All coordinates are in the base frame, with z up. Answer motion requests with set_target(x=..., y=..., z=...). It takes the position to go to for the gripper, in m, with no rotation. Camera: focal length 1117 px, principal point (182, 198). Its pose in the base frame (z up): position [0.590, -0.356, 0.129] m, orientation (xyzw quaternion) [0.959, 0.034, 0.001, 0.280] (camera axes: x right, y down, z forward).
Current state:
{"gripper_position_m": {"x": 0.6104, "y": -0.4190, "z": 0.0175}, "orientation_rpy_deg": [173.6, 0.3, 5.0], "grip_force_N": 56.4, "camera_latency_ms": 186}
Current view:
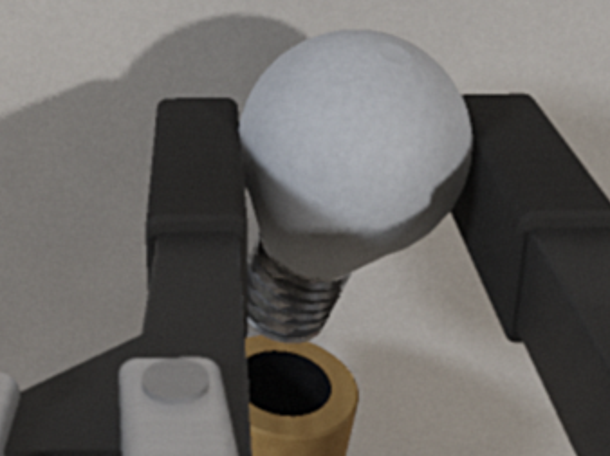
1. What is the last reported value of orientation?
[173.6, 0.3, 5.0]
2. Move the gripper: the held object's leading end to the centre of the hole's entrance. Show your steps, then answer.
Now at {"x": 0.6104, "y": -0.4190, "z": 0.0175}
Move by {"x": 0.0020, "y": -0.0129, "z": -0.0011}
x: 0.6104 + 0.0020 = 0.6124
y: -0.4190 - 0.0129 = -0.4319
z: 0.0175 - 0.0011 = 0.0164
=> set_target(x=0.6124, y=-0.4319, z=0.0164)
